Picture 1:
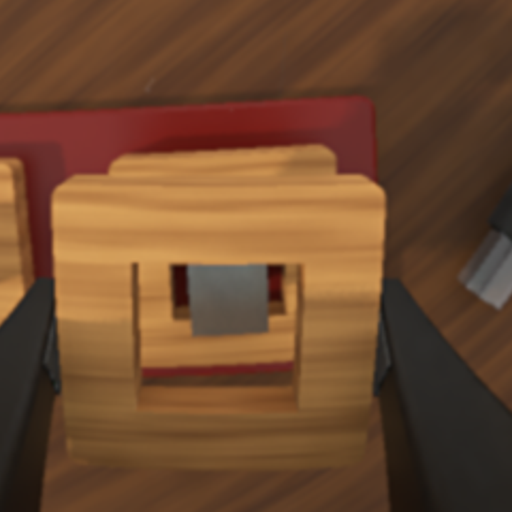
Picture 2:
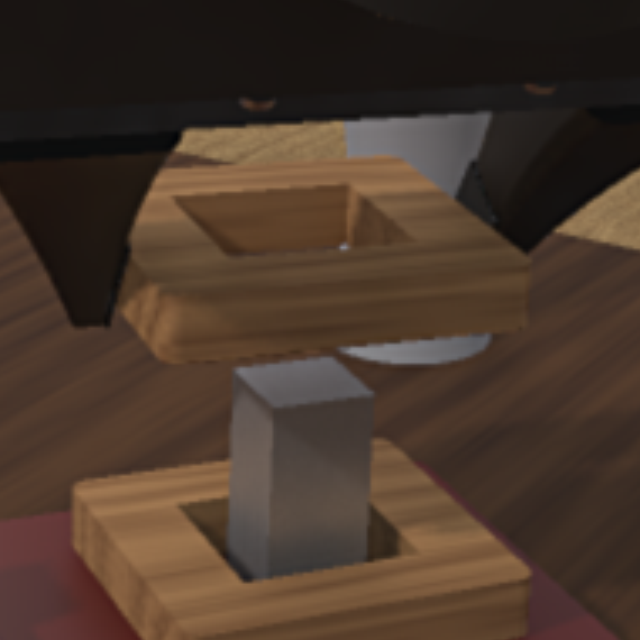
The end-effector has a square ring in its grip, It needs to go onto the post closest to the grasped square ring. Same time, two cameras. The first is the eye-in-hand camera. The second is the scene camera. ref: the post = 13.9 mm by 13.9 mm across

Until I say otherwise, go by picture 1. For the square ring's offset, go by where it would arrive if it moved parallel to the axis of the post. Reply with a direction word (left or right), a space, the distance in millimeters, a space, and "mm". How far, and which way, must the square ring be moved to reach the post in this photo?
right 1.9 mm
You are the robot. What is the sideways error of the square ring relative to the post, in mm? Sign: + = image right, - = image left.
-1.9 mm
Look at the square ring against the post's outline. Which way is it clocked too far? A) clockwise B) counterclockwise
A
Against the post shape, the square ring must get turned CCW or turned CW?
CCW
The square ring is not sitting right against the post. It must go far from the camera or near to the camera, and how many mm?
Far from the camera, by 1.5 mm.
